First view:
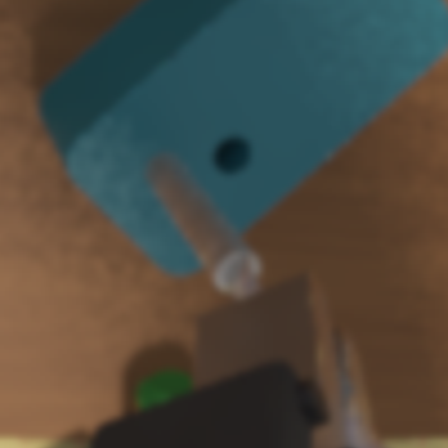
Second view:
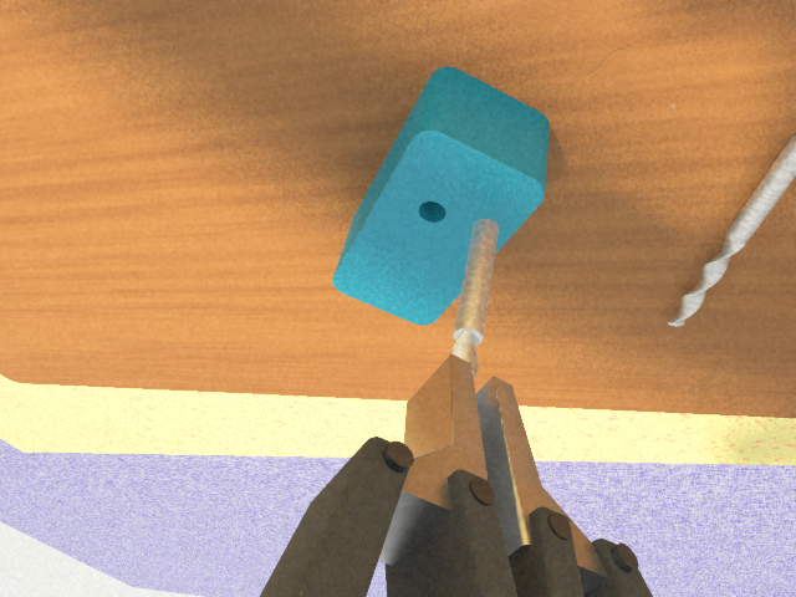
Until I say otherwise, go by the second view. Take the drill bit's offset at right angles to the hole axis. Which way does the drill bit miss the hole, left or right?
right
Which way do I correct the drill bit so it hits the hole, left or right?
left
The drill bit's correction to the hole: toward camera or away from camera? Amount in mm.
Away from camera, 6.1 mm.
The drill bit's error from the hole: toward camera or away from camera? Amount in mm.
Toward camera, 6.1 mm.
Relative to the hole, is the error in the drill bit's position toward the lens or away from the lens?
Toward the lens
